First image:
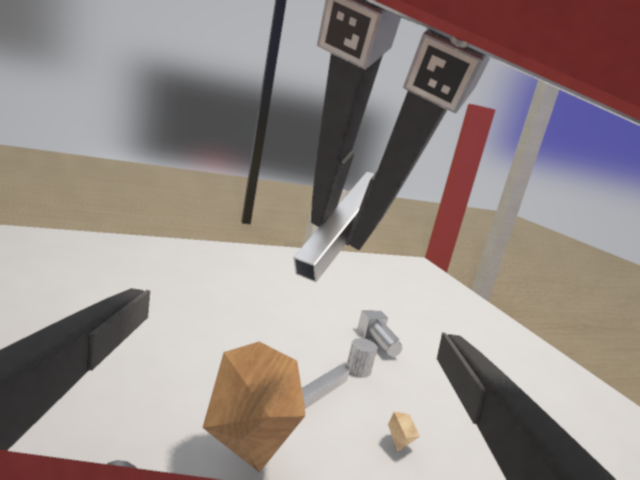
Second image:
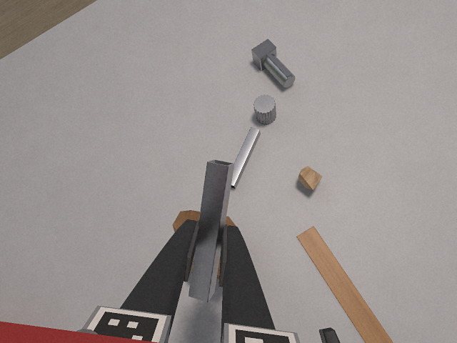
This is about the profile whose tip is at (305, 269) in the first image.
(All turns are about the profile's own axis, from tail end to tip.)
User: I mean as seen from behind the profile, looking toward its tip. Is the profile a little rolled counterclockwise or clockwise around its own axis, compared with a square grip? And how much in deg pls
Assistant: 16° clockwise

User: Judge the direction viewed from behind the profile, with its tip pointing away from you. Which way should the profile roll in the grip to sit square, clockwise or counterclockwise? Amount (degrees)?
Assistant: 16° counterclockwise

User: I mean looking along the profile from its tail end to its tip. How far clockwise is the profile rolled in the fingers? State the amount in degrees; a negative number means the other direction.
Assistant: 16
